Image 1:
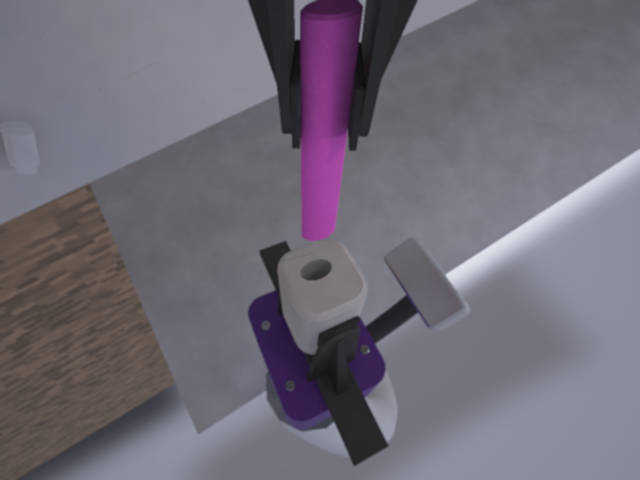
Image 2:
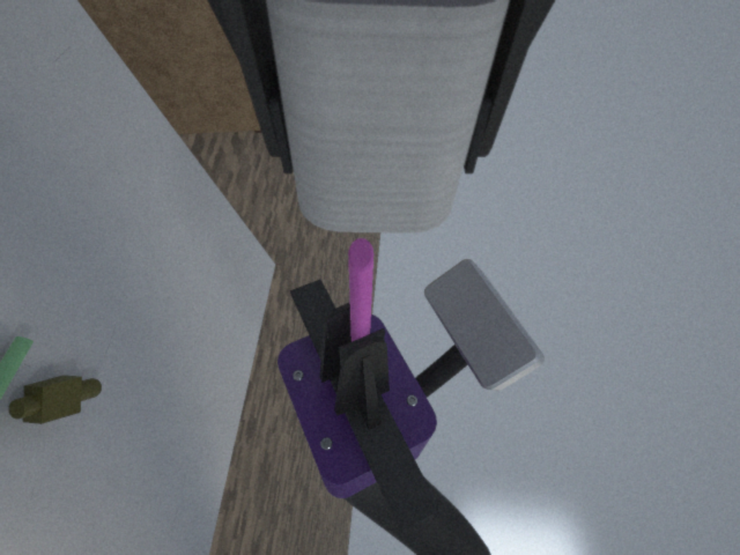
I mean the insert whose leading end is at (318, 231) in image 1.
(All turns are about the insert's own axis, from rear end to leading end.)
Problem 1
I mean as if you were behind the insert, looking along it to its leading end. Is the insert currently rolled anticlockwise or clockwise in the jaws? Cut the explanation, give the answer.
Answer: Anticlockwise
